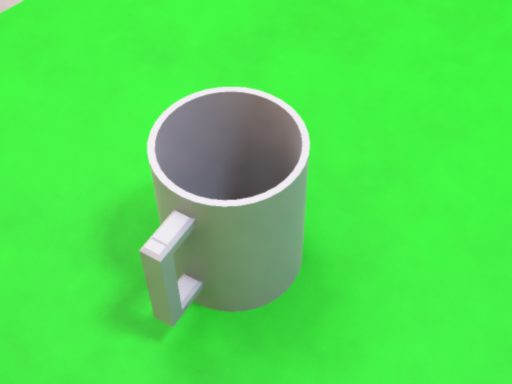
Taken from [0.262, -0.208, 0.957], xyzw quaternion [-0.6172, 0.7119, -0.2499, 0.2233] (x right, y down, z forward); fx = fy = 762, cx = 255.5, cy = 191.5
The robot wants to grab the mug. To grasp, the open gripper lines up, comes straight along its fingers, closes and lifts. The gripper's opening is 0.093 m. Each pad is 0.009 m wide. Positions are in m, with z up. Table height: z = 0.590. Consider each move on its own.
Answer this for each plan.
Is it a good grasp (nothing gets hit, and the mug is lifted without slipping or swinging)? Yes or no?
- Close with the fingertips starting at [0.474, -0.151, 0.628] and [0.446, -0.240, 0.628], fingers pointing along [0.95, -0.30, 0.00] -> No
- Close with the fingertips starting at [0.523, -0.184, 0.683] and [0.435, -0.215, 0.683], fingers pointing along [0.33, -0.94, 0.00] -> No
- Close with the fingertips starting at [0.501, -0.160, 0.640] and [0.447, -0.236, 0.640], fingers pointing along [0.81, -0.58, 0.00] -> Yes
